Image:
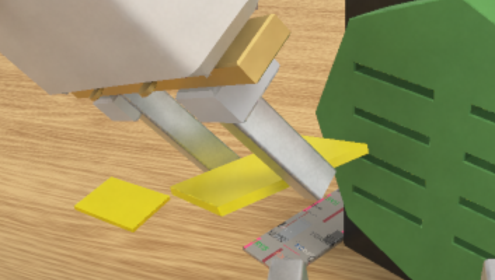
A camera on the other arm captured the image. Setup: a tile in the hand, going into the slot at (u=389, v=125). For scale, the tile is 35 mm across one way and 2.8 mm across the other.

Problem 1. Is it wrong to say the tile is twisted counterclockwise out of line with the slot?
No

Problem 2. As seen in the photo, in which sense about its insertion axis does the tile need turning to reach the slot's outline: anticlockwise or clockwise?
clockwise

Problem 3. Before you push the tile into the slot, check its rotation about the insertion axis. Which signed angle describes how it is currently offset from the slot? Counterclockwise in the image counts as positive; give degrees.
+19°

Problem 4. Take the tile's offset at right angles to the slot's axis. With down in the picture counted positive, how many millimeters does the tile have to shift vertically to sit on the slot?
4.1 mm

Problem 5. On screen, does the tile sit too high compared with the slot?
Yes

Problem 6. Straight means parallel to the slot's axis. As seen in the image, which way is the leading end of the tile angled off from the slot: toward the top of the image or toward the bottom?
bottom

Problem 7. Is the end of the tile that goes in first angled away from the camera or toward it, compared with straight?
toward

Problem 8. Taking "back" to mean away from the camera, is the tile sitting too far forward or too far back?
too far forward
